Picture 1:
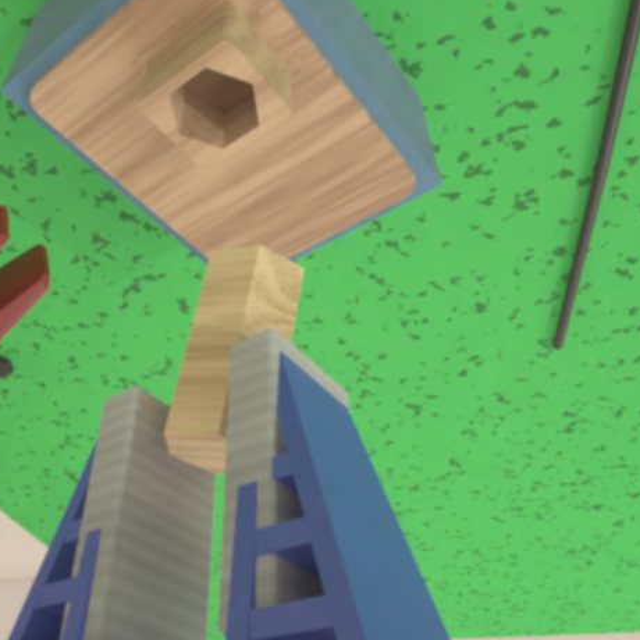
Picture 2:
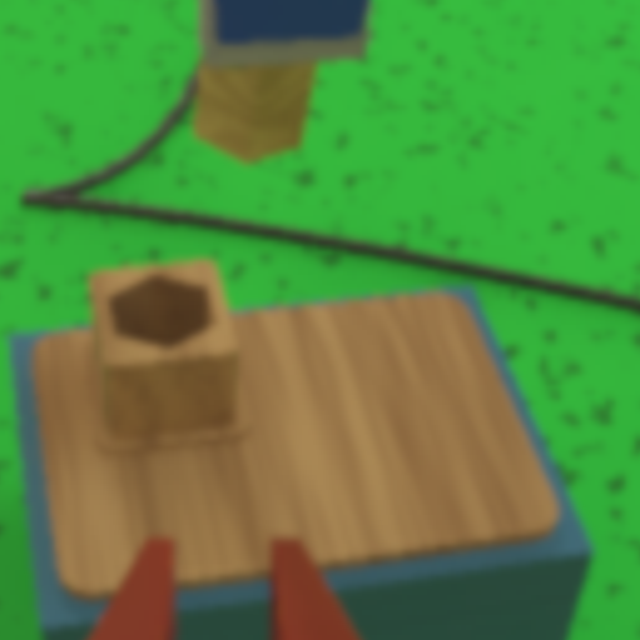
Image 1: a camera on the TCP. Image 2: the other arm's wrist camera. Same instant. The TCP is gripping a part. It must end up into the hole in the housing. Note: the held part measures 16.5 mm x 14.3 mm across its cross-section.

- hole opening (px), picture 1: (214, 110)
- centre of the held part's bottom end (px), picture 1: (256, 270)
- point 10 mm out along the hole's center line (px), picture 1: (211, 144)
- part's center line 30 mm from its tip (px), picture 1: (216, 454)
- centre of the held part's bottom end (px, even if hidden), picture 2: (248, 121)
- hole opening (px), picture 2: (161, 310)
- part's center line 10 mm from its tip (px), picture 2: (256, 67)
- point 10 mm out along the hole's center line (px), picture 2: (160, 255)
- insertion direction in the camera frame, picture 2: [-0.02, 0.72, 0.70]
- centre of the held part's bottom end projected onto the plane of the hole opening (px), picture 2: (243, 299)
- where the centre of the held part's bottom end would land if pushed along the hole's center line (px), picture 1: (258, 152)
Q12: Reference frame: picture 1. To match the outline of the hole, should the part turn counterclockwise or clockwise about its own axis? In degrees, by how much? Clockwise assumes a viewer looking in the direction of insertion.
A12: counterclockwise, 13°
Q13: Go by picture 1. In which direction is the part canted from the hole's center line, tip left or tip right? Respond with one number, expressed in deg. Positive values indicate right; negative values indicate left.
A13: 9
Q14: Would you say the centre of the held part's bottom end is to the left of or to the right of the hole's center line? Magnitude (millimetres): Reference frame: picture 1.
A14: right, 8.3 mm
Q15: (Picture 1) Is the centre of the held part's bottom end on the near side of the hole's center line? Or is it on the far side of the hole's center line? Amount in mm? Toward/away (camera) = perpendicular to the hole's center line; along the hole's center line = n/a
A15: far side, 8.7 mm
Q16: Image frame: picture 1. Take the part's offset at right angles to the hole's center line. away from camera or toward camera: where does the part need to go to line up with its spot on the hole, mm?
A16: toward camera, 8.7 mm
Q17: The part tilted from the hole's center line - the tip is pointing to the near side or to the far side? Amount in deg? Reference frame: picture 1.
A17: near side, 11°
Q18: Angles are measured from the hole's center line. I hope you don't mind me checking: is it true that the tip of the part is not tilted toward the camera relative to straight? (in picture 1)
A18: No
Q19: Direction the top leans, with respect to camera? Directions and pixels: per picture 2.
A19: Toward the camera.
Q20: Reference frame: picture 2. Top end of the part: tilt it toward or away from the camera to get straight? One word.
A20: away
